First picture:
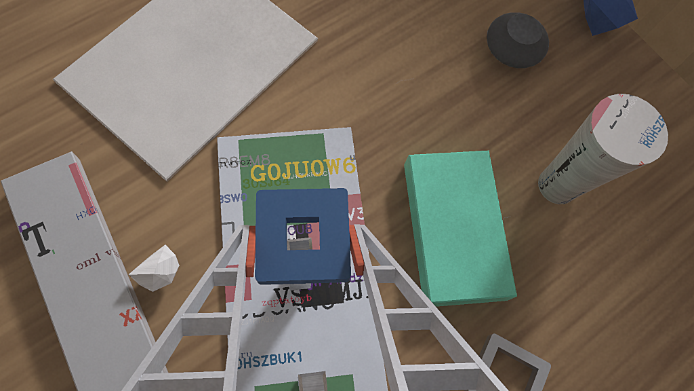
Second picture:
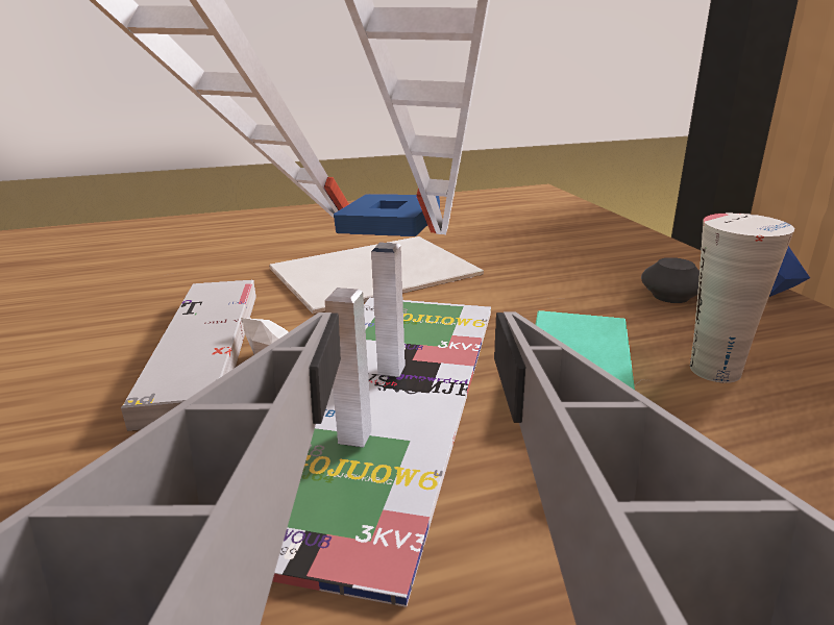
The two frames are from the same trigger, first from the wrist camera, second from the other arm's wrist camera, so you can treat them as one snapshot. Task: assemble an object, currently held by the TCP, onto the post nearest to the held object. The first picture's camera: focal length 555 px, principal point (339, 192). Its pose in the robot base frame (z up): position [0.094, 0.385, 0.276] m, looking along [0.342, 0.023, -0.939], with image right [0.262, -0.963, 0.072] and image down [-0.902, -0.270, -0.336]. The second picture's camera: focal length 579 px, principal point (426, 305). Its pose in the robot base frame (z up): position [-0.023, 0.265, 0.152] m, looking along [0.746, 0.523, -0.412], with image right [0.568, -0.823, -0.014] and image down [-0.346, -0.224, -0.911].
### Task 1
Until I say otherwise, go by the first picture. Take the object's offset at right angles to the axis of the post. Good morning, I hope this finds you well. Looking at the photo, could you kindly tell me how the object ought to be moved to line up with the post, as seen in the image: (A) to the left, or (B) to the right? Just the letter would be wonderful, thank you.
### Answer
A

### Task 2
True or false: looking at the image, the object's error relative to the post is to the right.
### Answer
True

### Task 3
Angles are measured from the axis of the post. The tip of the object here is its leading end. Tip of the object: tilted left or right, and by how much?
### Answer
Right by 2°

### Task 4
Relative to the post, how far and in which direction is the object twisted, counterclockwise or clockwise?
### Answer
It's twisted 5° clockwise.

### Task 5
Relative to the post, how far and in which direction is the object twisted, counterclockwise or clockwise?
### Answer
It's twisted 5° clockwise.

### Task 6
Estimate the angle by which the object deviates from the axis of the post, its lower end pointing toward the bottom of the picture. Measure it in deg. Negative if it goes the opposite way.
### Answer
-1

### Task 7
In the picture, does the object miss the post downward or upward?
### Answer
It misses upward in the picture.

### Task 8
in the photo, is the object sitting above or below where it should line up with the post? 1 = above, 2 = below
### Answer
1
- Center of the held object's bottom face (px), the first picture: (303, 238)
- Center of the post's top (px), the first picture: (299, 250)
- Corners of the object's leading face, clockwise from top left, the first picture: (258, 196), (346, 194), (350, 282), (257, 285)
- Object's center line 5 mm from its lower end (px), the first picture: (302, 234)
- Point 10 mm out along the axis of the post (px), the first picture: (300, 243)
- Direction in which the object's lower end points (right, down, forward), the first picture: [-0.03, 0.33, 0.95]
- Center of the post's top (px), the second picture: (386, 245)
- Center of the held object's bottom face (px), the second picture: (389, 222)
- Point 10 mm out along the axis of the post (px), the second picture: (384, 219)
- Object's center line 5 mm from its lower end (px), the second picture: (388, 209)
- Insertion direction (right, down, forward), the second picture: [0.01, 0.91, 0.41]
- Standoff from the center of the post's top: 8.3 mm
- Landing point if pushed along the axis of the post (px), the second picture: (390, 244)
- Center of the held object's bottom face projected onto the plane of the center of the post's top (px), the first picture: (303, 244)
